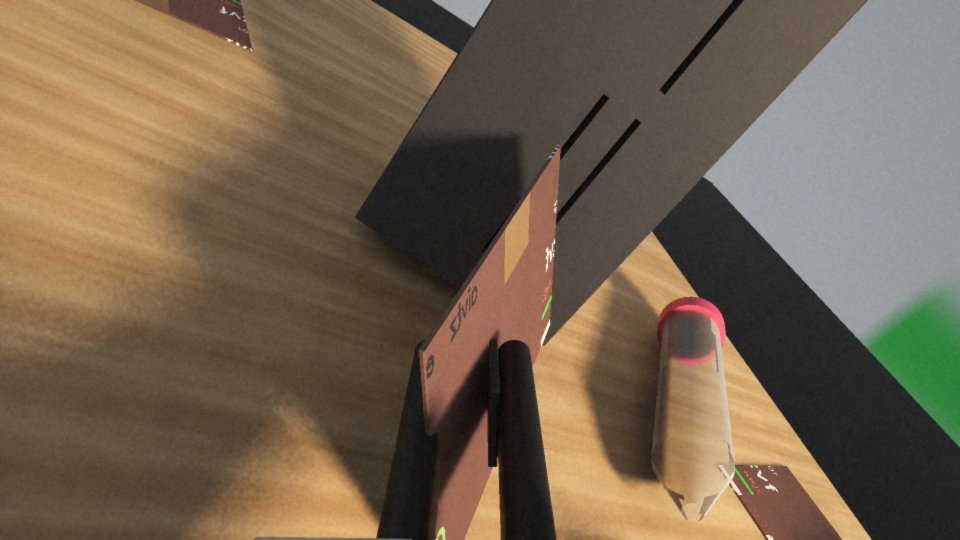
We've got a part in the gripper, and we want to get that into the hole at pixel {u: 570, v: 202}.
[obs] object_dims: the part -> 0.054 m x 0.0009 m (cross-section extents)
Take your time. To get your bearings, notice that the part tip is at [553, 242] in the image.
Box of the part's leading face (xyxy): [547, 150, 560, 320]
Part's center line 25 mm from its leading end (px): [530, 289]
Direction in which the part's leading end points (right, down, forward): [0.32, -0.48, 0.82]
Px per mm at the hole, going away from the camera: 3.5
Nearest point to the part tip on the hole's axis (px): [570, 212]
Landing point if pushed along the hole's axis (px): [554, 231]
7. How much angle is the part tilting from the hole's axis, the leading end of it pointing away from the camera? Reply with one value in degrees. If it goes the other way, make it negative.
-4
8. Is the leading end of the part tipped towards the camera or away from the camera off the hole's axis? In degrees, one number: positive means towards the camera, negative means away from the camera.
+4
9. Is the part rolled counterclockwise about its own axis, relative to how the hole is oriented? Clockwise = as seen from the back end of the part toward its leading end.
Yes
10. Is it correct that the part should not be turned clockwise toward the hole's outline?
No
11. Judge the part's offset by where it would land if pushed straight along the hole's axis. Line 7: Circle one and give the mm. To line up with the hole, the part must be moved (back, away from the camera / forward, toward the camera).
Forward, toward the camera, 8.9 mm
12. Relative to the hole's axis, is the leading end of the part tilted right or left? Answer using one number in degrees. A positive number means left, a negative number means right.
-10
